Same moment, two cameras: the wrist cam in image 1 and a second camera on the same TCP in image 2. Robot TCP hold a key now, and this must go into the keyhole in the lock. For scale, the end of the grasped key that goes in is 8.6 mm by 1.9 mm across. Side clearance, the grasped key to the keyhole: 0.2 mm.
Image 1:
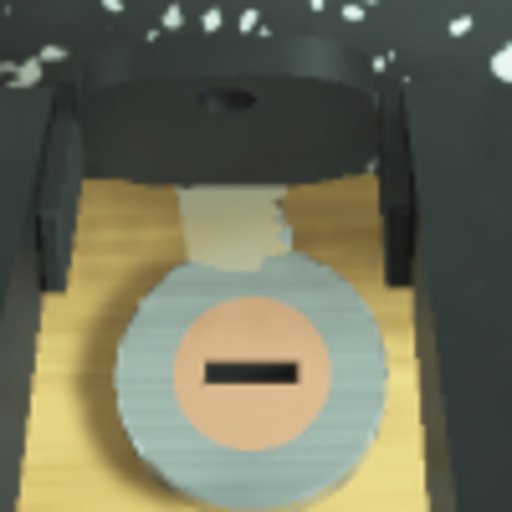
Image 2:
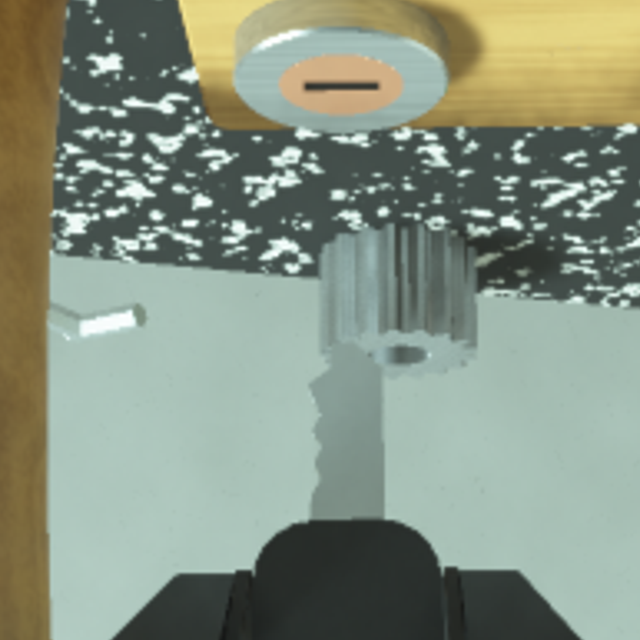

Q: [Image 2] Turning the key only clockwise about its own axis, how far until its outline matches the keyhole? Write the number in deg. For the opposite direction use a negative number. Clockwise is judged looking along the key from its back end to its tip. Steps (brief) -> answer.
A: Across its tip, its midline runs from [332, 345] to [355, 345]
Matched to the keyhole, that would run from [332, 345] to [355, 345]
So it's rolled about 0°
Answer: 0
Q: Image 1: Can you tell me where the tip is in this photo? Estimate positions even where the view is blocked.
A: [243, 259]
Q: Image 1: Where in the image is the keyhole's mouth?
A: [251, 372]
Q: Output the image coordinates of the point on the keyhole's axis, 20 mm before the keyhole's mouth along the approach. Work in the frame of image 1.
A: [247, 305]
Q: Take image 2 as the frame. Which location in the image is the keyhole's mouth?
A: [341, 85]
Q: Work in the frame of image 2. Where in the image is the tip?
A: [343, 345]
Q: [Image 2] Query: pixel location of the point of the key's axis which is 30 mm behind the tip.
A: [347, 611]
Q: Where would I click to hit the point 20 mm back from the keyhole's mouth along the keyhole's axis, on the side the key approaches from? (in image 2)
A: [342, 247]
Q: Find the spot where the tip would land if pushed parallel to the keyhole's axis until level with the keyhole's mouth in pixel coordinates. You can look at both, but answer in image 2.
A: [342, 86]
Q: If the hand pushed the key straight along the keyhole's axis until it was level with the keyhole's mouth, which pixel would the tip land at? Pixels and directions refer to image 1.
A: [250, 371]
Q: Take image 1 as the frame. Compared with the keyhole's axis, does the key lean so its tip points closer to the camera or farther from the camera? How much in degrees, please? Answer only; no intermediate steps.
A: 0°
